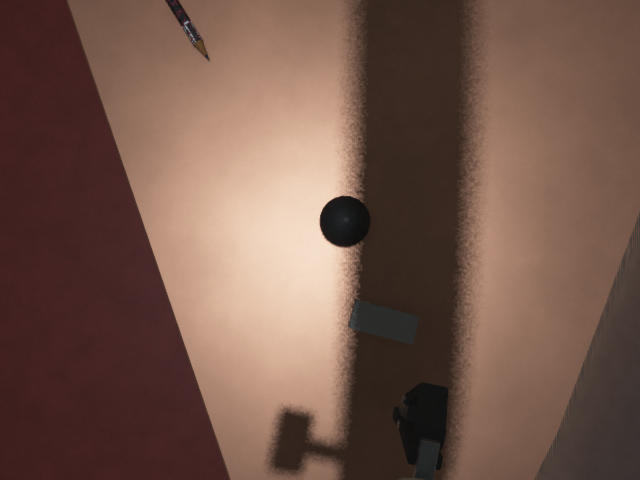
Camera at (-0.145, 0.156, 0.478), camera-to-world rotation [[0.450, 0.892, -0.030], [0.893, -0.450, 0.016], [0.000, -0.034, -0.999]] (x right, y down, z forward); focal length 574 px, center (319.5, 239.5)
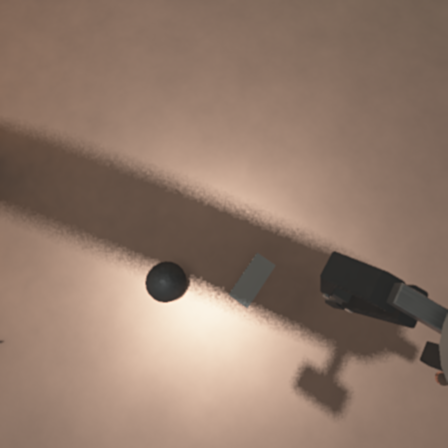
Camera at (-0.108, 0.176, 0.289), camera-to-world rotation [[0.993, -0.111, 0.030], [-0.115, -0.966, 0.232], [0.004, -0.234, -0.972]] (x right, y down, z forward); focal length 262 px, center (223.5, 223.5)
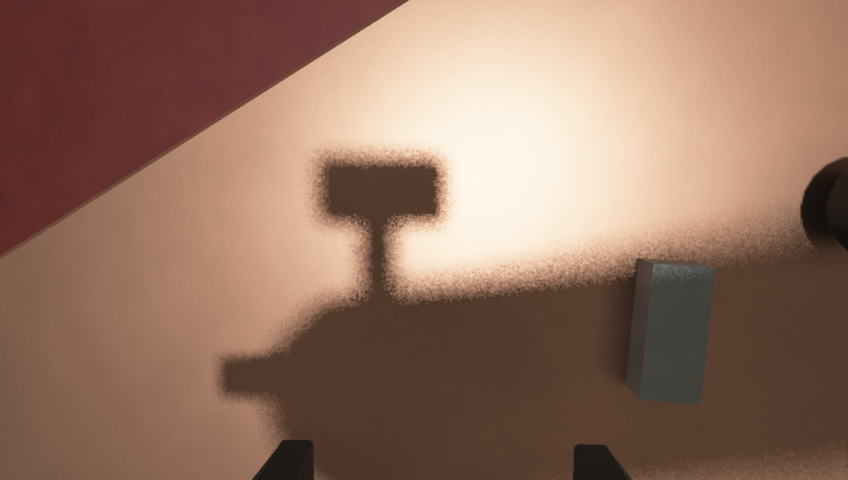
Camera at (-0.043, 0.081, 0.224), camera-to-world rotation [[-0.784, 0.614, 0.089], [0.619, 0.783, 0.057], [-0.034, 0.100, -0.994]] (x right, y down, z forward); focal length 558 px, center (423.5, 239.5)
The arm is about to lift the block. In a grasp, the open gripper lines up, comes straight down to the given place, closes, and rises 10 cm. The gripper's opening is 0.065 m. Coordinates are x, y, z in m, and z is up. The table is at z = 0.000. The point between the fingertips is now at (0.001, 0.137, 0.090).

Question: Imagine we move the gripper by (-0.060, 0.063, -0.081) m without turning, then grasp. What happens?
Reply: It's held firmly, and lifts cleanly.

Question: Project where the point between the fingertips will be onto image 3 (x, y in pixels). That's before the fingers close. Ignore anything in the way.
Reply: (663, 399)

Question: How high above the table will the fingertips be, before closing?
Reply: 0.009 m
